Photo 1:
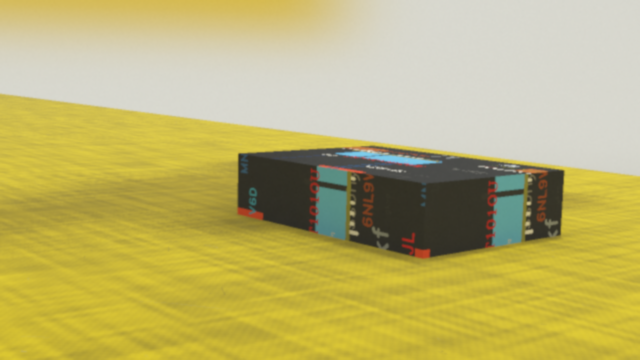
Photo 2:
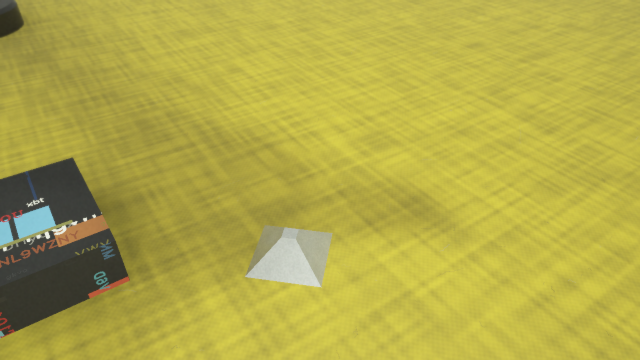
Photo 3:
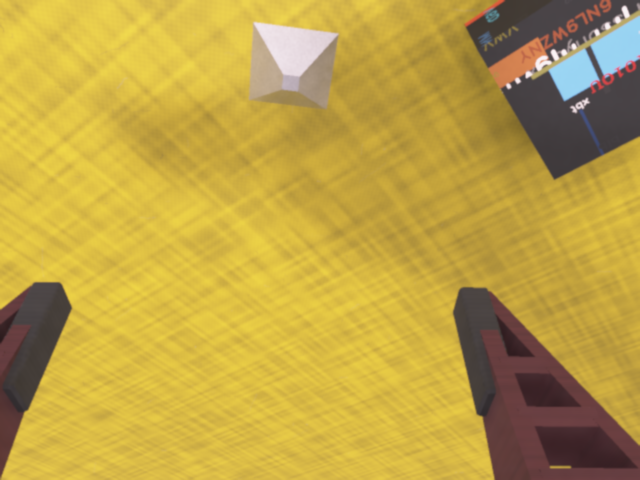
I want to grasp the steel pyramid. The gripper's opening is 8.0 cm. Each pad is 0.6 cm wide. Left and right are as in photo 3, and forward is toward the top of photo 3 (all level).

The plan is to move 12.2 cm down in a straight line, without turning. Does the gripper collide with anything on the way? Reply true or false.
true
